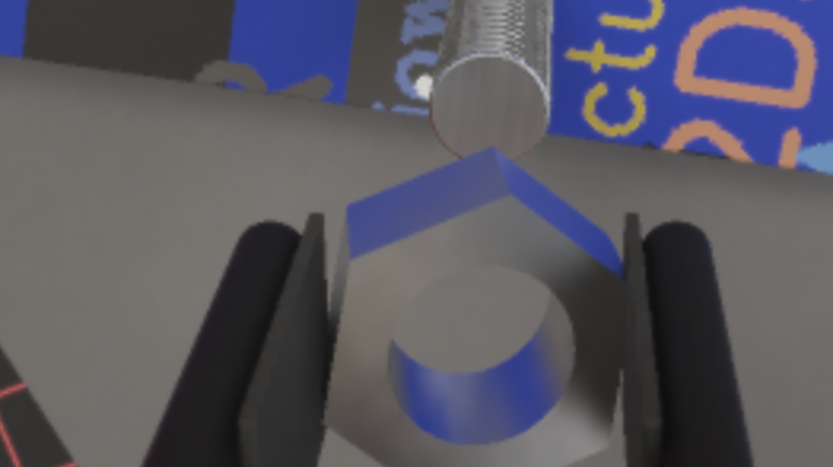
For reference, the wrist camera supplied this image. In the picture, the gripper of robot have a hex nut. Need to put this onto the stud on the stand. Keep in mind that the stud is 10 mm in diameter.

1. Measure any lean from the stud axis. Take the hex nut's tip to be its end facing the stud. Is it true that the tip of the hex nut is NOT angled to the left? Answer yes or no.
no
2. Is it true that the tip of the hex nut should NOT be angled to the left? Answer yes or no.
yes
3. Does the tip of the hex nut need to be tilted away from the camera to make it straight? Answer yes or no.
no
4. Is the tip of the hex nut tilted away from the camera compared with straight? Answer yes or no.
yes
